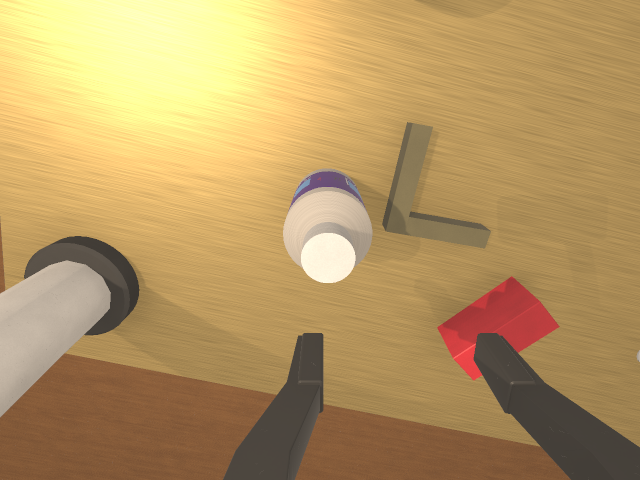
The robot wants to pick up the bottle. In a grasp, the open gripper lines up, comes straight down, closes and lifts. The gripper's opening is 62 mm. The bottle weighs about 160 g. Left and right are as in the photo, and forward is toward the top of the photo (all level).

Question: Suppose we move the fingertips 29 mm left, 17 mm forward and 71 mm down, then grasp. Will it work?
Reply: Yes.

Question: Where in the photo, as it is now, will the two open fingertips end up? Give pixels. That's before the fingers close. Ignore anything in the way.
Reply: (273, 246) and (380, 245)

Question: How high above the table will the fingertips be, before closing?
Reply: 97 mm
